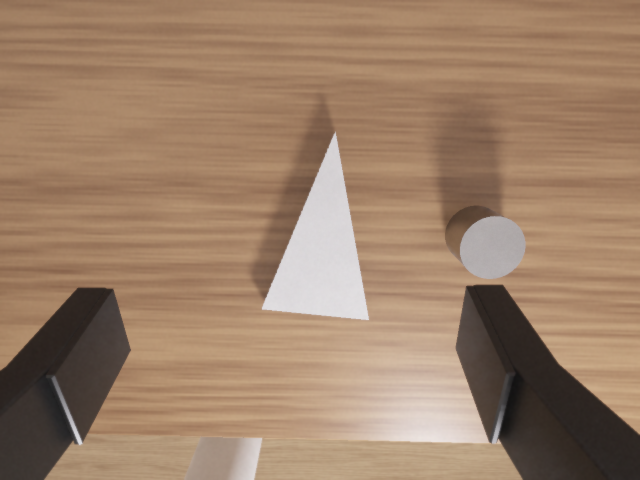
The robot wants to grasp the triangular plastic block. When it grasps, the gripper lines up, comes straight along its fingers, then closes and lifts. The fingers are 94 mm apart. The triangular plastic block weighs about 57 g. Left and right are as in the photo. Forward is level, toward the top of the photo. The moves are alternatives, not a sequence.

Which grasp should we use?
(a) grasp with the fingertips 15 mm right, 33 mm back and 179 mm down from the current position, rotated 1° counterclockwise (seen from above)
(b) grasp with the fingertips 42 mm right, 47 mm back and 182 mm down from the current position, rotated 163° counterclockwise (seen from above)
(a)
